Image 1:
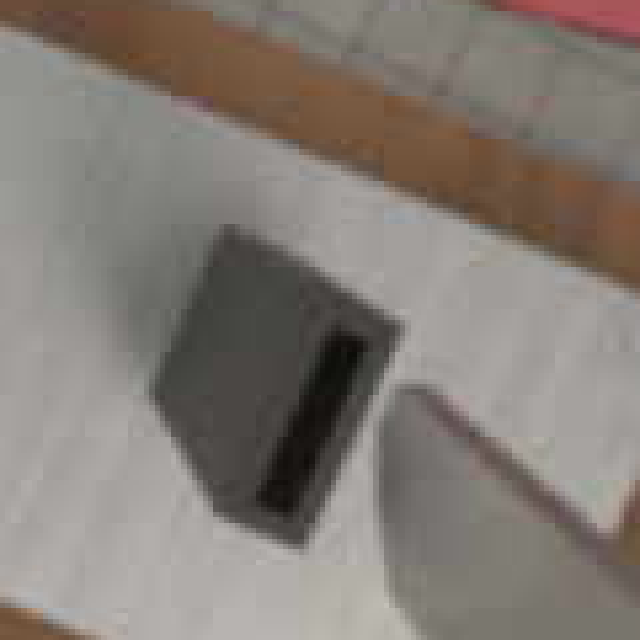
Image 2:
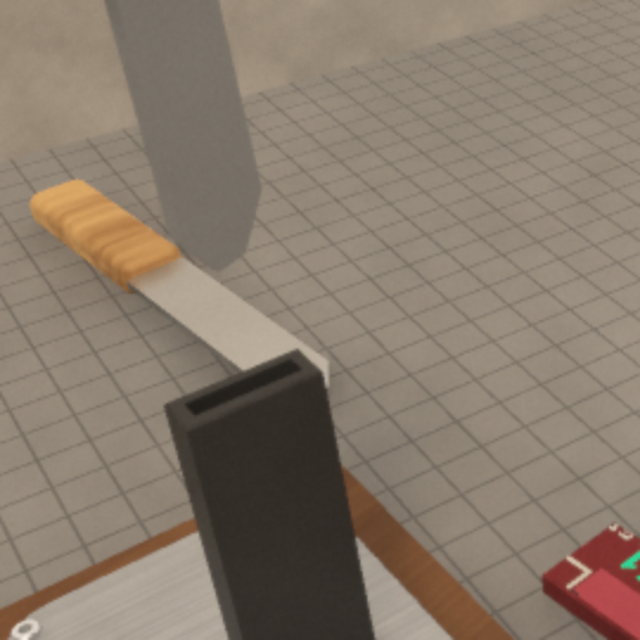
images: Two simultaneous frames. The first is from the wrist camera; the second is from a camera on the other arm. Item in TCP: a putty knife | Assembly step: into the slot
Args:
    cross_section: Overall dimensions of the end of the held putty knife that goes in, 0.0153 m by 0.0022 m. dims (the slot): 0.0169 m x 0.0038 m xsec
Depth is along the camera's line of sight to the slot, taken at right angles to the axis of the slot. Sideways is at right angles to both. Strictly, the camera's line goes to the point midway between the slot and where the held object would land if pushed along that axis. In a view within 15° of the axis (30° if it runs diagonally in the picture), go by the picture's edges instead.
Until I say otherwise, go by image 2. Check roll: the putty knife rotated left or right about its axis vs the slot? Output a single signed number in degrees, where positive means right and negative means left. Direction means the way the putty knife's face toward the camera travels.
+23
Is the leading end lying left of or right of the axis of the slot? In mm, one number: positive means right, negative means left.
+1.9
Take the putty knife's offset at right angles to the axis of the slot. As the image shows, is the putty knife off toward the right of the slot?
Yes
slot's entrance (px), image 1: x=311, y=423
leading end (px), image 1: x=383, y=462
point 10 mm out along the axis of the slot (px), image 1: x=333, y=446
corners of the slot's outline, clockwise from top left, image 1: x=331, y=324, x=372, y=341, x=291, y=521, x=251, y=504
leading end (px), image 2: x=229, y=261
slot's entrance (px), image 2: x=244, y=386
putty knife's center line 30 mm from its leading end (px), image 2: x=180, y=67
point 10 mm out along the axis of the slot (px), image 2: x=231, y=331
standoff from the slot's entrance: 21.7 mm
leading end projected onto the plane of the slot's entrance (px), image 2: x=257, y=384
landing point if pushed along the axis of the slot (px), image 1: x=329, y=409
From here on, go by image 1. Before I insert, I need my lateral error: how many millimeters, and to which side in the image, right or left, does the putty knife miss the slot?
1.5 mm, right
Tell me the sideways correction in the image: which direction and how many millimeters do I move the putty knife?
Left, 1.5 mm
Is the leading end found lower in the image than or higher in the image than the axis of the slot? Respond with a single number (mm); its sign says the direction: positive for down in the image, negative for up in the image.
-1.2
